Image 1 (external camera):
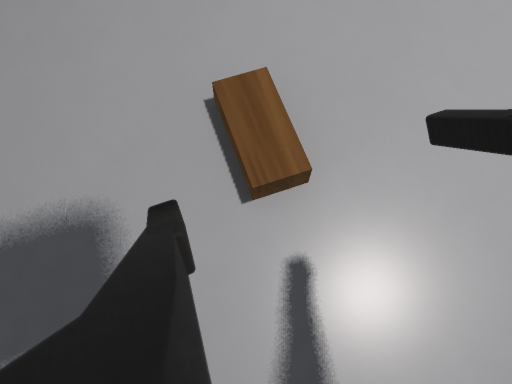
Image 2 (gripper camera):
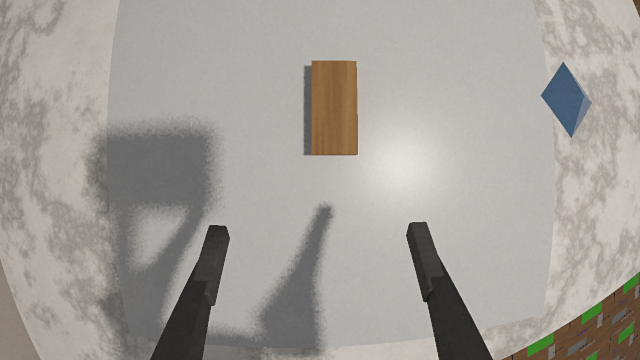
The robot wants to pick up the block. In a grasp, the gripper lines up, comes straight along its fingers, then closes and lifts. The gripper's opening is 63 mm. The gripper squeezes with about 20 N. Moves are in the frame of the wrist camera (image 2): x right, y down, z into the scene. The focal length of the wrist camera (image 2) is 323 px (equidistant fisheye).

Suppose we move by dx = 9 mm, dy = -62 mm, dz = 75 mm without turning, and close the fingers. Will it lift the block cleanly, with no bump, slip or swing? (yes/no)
yes
